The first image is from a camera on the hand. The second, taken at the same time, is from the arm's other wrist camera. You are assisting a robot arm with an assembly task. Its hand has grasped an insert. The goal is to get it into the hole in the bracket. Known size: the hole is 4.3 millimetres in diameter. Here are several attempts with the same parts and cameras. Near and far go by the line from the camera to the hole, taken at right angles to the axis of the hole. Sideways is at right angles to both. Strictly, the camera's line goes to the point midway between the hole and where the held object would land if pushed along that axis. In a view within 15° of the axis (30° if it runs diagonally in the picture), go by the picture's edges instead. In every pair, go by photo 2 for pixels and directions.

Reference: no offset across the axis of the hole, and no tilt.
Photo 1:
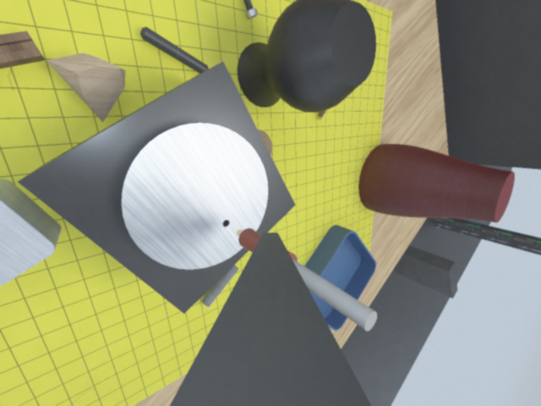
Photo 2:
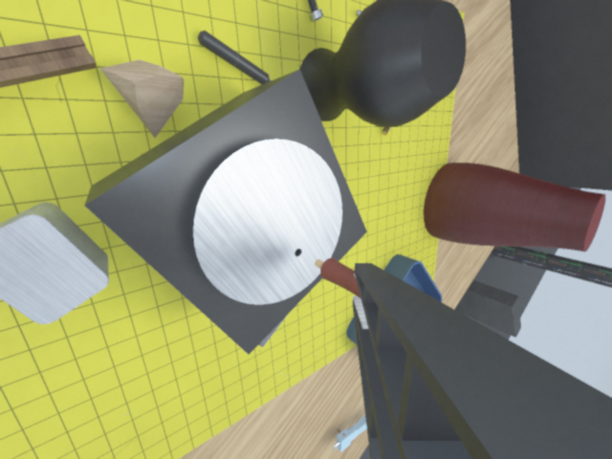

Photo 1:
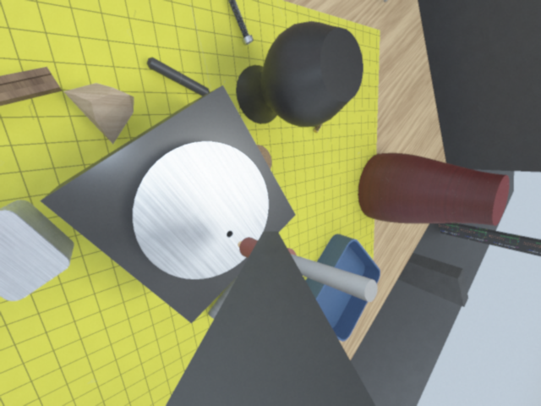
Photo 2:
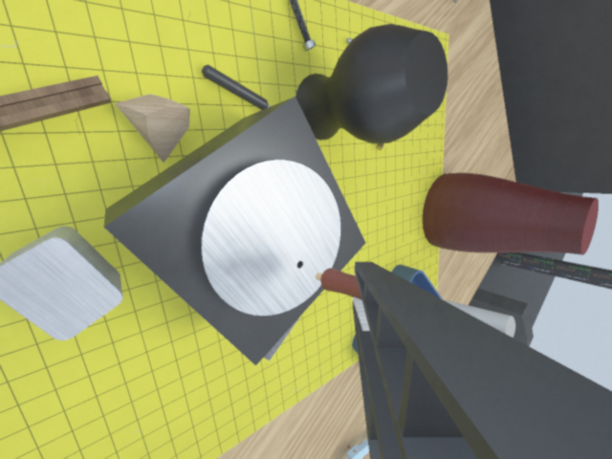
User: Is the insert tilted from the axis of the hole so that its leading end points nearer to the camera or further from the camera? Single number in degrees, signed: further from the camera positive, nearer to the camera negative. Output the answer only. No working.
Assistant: 5
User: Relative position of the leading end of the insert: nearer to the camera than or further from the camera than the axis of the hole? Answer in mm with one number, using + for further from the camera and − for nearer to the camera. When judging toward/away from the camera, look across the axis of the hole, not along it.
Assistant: -3.4
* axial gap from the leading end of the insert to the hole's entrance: 20.4 mm
